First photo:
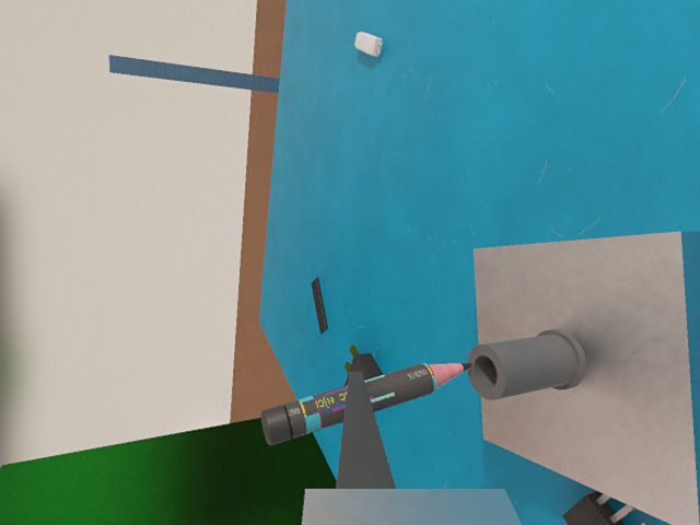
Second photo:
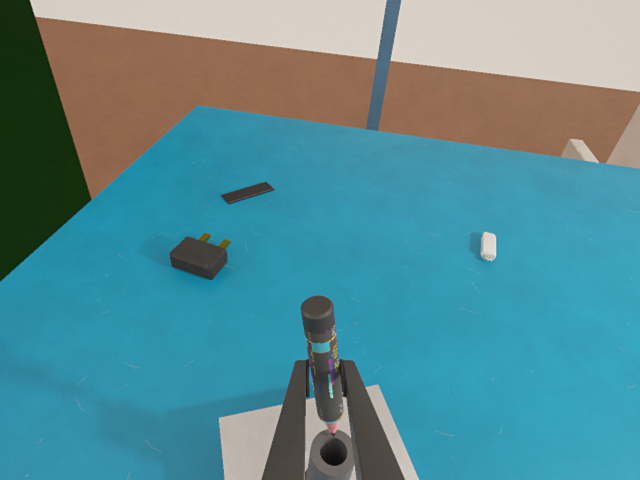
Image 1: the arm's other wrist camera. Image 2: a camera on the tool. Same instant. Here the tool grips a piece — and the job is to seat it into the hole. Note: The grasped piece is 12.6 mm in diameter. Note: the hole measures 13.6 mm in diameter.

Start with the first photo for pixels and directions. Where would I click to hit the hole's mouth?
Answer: (485, 372)
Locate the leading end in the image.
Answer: (471, 364)
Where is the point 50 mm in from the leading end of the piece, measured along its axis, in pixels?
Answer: (364, 397)
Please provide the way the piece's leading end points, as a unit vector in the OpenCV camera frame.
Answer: [0.93, -0.18, 0.32]
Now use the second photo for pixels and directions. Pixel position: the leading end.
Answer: (333, 435)
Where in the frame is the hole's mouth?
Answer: (333, 451)
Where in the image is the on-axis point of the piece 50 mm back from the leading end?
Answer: (325, 372)
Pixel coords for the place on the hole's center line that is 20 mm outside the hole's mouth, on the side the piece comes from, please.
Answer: (338, 431)
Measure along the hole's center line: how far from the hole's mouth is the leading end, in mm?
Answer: 1.3 mm
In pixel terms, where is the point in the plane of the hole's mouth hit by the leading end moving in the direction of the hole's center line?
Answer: (333, 436)
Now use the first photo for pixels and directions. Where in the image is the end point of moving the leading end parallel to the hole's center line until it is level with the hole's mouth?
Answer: (473, 364)
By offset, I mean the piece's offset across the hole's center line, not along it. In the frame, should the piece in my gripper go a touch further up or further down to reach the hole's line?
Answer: down
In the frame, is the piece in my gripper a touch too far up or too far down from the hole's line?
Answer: up
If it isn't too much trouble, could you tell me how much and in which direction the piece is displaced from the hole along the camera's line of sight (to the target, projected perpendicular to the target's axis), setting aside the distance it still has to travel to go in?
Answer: 6.0 mm away from the camera
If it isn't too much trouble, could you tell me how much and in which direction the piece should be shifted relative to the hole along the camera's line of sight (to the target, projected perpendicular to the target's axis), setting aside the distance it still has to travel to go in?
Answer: 6.0 mm toward the camera
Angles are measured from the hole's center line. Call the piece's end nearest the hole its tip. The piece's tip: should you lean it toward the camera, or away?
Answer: away
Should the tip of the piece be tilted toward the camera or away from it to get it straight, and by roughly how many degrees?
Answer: Away from the camera, 8°
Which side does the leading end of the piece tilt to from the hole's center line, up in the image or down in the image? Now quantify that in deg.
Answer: up, 6 degrees
